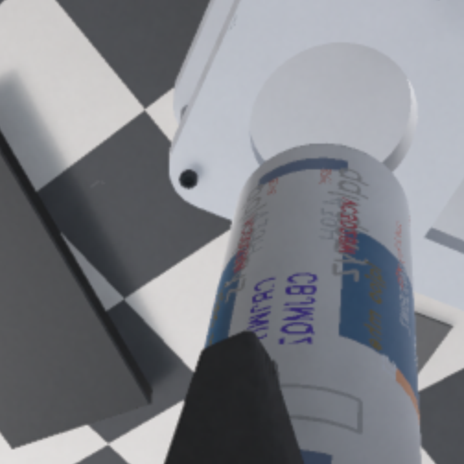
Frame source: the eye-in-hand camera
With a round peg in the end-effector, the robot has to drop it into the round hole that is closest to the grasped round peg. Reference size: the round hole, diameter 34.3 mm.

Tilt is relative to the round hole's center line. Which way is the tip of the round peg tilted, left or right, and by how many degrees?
Right, 8 degrees
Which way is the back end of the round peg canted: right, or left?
It's canted left.
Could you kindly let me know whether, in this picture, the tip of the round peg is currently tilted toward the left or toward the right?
The tip is tilted toward the right.
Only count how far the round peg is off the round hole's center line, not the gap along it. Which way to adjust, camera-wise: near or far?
Near.
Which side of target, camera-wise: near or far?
Far.
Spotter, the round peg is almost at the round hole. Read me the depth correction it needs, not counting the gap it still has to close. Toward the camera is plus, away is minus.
+1.6 mm
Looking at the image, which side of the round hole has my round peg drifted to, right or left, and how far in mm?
Left, 6.1 mm
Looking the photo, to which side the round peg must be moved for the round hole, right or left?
Right
